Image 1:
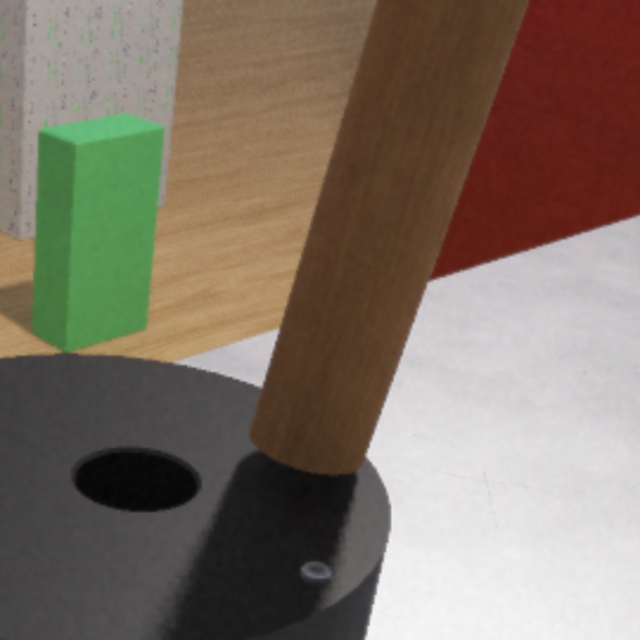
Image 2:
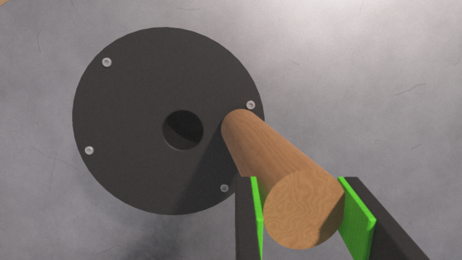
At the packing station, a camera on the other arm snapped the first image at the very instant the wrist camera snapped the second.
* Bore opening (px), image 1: [135, 478]
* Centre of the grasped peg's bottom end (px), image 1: [306, 445]
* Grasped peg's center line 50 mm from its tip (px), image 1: [378, 224]
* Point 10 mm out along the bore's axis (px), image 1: [139, 437]
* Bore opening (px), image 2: [182, 130]
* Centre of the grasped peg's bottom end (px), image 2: [240, 128]
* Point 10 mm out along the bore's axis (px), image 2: [180, 134]
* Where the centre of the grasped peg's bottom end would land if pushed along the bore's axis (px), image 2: [240, 126]
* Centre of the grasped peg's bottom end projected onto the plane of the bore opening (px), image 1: [302, 465]

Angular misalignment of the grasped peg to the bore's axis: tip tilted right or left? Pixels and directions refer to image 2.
Left

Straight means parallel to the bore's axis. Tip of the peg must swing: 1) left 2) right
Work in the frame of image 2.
2

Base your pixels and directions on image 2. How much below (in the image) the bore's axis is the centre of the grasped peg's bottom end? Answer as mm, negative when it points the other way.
-3

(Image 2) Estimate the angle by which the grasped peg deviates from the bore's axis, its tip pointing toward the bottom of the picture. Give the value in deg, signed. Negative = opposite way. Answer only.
0

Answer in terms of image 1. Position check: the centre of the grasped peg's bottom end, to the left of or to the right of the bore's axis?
Right

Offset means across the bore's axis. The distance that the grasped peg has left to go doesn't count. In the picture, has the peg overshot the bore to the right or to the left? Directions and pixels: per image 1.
It has overshot to the right.
